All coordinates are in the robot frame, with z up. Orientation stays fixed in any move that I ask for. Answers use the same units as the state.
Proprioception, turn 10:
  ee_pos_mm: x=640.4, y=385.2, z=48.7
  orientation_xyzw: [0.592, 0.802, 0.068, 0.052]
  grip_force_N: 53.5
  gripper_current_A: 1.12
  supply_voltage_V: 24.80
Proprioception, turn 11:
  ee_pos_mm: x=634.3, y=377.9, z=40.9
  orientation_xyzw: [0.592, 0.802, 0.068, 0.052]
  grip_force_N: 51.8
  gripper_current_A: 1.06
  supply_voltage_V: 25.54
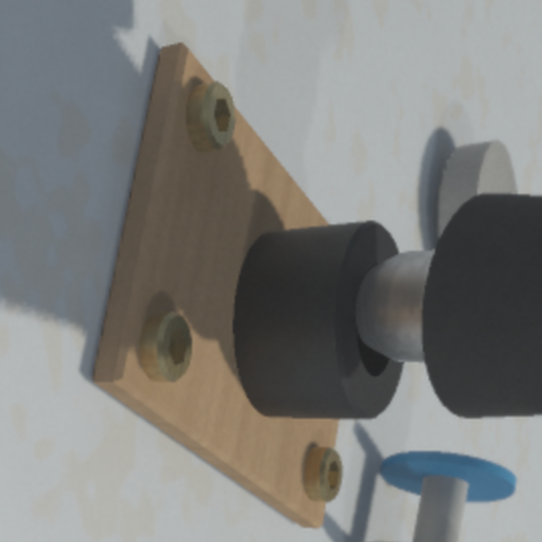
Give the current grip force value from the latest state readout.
51.8 N
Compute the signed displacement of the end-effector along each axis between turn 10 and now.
x=-6.1, y=-7.3, z=-7.8
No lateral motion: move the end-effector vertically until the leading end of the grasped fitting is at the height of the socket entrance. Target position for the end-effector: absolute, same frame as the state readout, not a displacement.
x=634.3, y=377.9, z=40.0
